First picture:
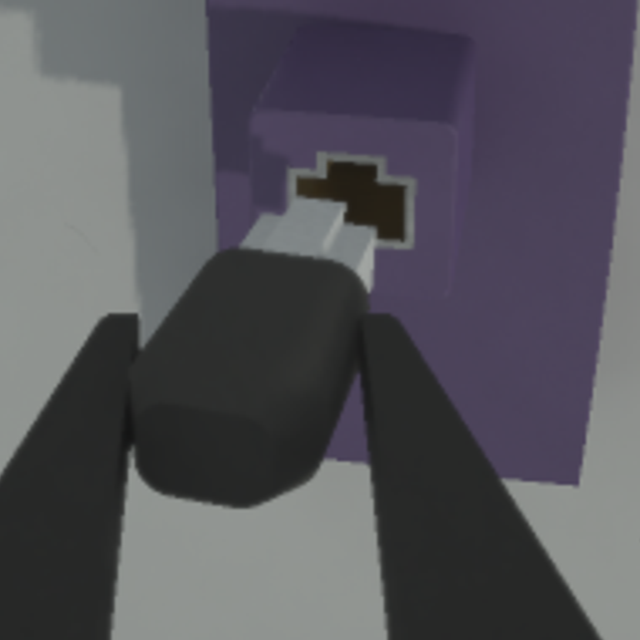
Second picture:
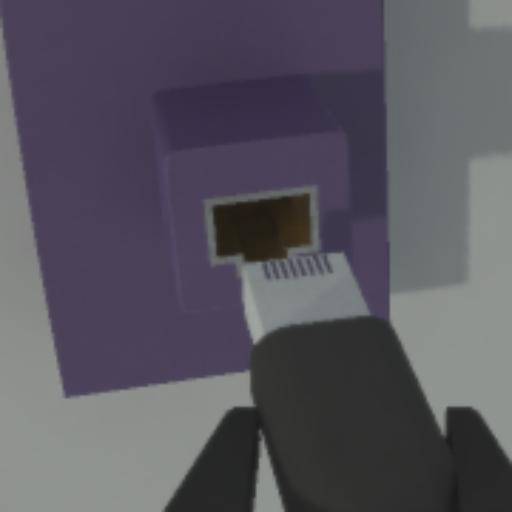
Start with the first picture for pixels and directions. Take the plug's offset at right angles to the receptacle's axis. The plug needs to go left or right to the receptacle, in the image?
Right
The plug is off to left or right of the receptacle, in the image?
Left
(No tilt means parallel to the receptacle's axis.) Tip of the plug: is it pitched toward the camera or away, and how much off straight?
Away, 8°
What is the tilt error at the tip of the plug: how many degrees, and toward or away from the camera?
8° away from the camera
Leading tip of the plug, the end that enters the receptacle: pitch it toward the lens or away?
Toward the lens
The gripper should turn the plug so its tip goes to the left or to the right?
So the tip goes to the left.
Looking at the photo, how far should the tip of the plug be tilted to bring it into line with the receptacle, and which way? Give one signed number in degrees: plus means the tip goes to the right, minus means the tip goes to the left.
-3°
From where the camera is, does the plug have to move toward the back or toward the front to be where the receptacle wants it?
back
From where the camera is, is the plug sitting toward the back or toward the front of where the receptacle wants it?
front
